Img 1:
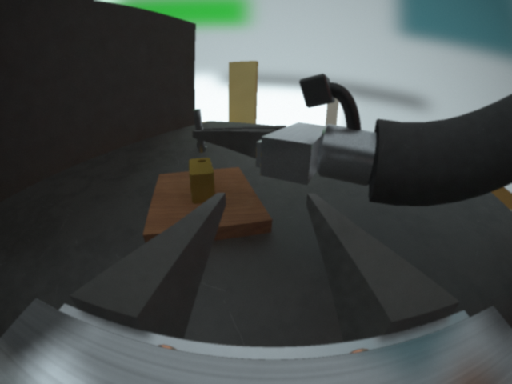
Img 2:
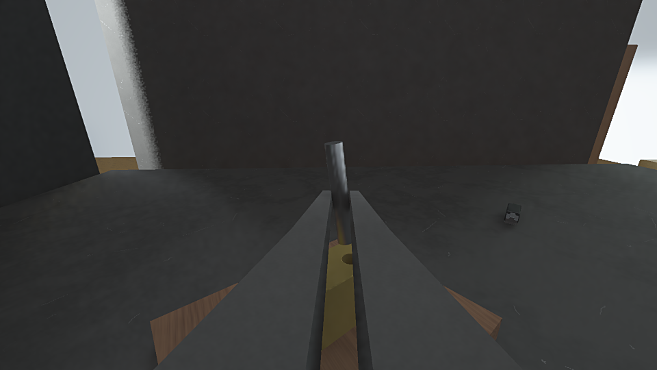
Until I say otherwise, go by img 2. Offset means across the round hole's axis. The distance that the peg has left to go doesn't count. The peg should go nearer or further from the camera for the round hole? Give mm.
Further, 4.5 mm.
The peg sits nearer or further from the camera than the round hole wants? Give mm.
Nearer, 4.5 mm.
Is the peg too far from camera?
No
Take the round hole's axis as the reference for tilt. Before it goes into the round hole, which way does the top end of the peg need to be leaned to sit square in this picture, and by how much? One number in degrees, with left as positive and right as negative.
-7°
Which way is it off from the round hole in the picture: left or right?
Left
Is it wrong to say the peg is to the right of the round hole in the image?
Yes
